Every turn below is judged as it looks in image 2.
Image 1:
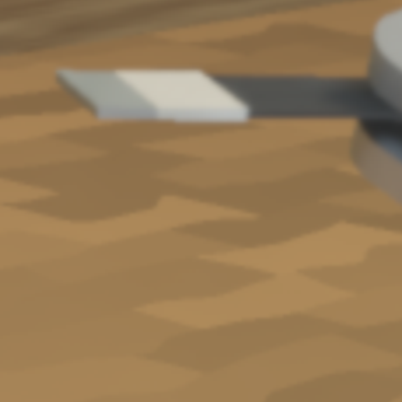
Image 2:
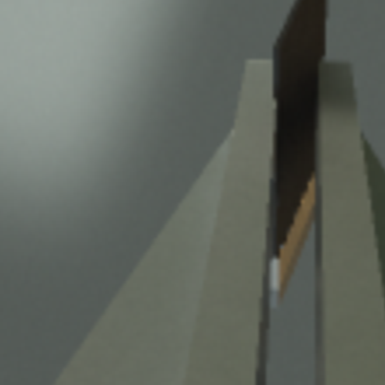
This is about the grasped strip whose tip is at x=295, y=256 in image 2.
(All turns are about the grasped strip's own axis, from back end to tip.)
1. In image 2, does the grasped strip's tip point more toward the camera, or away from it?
Away
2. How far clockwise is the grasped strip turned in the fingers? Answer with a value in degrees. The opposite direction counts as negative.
19
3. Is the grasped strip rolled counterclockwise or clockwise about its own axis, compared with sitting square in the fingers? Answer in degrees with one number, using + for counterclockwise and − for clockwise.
-19
